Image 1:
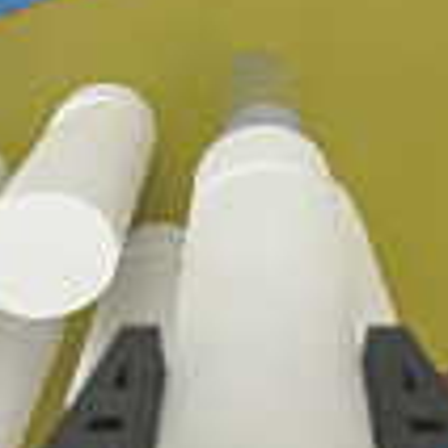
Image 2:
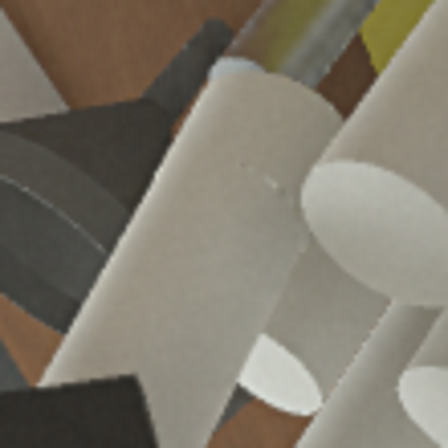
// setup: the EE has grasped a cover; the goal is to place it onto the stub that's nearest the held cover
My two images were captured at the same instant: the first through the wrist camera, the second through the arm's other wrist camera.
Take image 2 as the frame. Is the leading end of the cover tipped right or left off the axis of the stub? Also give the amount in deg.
8 deg left

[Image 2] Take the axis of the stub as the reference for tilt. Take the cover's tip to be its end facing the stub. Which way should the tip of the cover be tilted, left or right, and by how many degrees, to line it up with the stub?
Right, 8 degrees

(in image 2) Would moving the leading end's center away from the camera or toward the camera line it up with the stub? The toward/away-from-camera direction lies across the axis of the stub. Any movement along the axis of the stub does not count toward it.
away

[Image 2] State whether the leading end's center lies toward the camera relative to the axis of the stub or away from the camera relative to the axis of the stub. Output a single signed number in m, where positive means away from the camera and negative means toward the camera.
-0.0028
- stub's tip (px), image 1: (263, 144)
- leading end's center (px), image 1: (262, 188)
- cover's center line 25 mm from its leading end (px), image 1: (262, 270)
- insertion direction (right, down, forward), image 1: [0.07, -0.36, 0.93]
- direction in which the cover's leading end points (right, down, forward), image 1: [0.08, -0.49, 0.87]
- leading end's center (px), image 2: (273, 128)
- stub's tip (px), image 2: (250, 95)
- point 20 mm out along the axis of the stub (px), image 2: (164, 207)
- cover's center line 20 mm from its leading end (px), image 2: (207, 254)
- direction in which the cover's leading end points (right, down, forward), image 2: [0.48, -0.82, 0.32]
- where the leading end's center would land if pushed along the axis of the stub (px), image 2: (290, 107)
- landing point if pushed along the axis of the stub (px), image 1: (262, 181)
